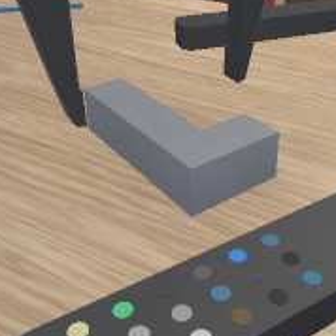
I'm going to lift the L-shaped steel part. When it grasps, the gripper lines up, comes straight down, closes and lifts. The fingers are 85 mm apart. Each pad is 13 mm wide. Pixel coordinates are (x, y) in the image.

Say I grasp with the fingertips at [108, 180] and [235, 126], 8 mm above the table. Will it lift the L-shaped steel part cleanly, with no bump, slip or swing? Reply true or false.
true
